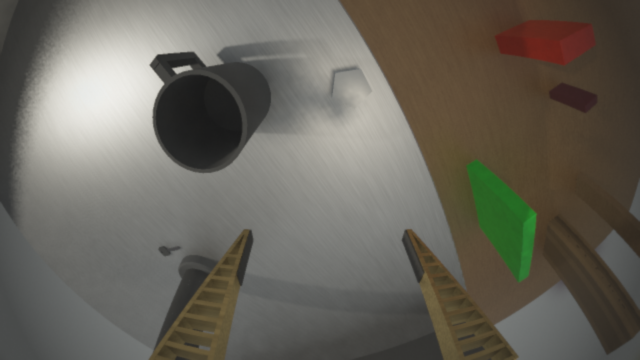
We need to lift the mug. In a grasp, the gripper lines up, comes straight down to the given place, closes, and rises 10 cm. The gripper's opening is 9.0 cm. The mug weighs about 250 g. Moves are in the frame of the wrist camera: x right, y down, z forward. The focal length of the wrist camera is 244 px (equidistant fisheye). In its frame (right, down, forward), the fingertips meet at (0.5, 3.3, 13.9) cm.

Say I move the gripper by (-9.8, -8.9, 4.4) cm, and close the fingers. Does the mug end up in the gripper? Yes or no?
Yes

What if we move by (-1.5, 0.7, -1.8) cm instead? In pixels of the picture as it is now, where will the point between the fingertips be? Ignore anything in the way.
(301, 257)

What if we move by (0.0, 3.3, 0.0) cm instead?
(328, 288)

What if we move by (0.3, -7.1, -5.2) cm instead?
(341, 78)

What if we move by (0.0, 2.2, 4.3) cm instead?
(327, 251)

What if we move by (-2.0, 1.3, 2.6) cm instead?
(299, 245)

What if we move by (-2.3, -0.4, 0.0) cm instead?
(288, 229)

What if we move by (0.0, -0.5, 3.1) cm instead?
(327, 220)

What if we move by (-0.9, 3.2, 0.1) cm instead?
(314, 285)
